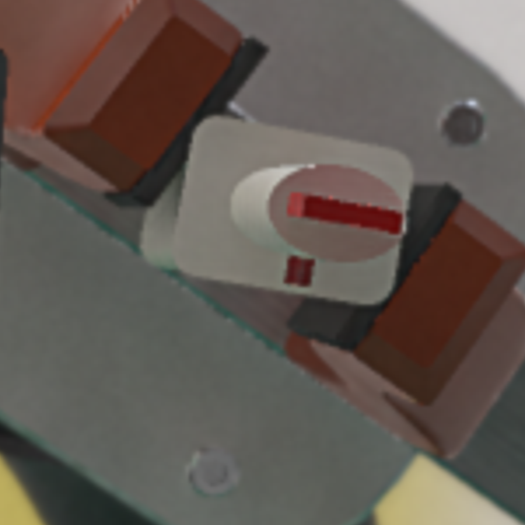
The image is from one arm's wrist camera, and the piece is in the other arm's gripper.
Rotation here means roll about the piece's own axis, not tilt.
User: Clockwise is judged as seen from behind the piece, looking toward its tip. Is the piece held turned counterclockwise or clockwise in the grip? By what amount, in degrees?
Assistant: Clockwise, 26 deg
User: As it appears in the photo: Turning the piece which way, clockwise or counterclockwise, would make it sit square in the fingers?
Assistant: Clockwise
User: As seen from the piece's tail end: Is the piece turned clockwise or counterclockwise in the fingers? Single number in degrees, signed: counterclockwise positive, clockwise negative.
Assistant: -26
